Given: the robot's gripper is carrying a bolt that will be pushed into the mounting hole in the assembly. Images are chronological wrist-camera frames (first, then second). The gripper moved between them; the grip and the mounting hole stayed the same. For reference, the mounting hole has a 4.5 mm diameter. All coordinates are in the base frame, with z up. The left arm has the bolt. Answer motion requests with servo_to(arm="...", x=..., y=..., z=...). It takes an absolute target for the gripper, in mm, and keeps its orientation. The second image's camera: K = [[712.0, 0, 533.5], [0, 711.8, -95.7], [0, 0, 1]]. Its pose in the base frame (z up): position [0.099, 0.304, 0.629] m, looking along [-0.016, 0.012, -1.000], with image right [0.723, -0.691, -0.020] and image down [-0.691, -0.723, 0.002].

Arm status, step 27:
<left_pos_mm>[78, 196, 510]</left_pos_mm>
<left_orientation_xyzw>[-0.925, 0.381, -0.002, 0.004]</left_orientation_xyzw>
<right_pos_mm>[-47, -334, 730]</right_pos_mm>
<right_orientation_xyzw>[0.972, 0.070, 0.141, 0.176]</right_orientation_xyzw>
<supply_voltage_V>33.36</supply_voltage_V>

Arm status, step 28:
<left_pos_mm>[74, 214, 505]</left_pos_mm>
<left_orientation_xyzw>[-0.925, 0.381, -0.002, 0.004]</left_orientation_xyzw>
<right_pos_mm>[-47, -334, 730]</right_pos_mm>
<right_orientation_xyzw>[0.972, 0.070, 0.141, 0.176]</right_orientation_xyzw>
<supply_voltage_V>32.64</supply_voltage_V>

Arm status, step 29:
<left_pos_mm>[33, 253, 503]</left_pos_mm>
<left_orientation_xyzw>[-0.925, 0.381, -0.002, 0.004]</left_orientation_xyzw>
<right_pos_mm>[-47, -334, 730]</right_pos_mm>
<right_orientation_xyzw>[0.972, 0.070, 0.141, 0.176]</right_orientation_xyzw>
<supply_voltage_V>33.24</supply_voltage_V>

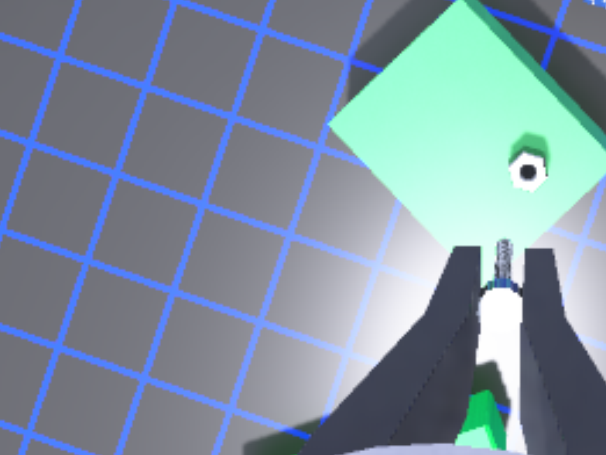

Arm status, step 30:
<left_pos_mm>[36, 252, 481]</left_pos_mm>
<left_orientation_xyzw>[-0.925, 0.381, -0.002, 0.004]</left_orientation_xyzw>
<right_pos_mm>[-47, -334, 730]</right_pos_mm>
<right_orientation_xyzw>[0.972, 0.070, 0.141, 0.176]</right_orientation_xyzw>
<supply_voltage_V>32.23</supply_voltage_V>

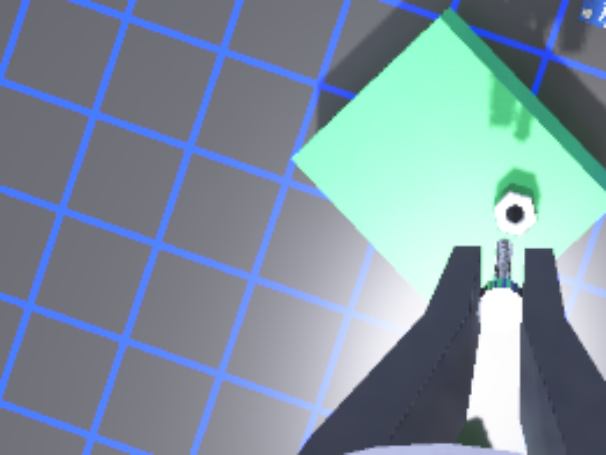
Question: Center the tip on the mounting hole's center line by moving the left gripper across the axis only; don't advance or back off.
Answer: servo_to(arm="left", x=37, y=251, z=481)

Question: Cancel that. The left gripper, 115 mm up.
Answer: servo_to(arm="left", x=36, y=252, z=596)
